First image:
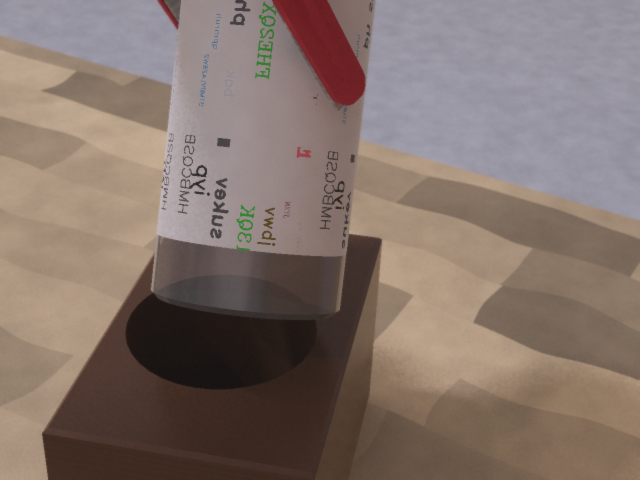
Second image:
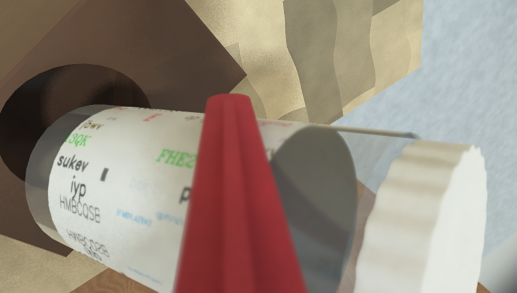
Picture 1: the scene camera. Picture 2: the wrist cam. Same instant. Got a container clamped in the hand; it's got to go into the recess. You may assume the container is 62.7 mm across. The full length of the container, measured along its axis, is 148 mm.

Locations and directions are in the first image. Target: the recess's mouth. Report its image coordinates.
(221, 327)
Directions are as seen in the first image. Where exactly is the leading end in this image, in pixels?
(245, 304)
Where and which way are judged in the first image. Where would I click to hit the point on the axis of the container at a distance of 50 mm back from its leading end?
(262, 154)
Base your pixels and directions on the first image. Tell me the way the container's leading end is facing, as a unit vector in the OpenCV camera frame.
[-0.11, 0.99, 0.06]
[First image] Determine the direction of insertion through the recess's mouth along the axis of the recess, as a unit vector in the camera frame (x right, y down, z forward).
[-0.04, 0.85, 0.53]
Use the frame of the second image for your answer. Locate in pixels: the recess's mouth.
(81, 132)
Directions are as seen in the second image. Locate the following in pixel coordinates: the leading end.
(97, 175)
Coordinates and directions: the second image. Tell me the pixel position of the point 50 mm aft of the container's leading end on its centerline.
(172, 196)
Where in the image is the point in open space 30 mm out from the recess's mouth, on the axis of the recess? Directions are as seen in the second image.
(99, 170)
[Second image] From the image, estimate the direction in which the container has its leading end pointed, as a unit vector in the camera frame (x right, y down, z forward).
[-0.78, -0.11, 0.61]
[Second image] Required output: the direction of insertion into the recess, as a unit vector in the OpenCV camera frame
[-0.52, -0.52, 0.68]
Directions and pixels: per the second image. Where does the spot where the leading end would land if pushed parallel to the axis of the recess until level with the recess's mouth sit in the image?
(88, 155)
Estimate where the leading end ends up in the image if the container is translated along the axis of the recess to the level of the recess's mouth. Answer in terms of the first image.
(245, 344)
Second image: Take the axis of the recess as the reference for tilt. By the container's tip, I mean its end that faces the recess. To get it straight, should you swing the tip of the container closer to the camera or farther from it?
closer
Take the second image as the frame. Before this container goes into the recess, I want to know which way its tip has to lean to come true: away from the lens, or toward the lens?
Toward the lens
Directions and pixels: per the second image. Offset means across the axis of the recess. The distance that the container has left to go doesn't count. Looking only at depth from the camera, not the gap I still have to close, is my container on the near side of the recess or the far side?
It's on the far side.
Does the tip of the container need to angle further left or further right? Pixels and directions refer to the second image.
Further right
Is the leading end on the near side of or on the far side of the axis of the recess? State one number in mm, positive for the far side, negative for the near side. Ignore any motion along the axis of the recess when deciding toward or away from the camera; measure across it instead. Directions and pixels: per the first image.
-9.9
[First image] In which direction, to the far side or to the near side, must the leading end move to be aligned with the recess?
Far side
